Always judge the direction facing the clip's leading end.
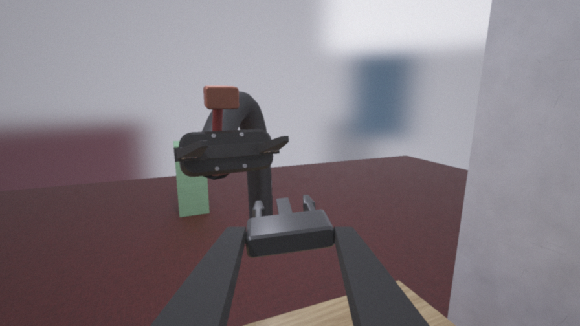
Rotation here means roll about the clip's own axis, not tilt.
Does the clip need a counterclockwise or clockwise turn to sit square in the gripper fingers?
counterclockwise
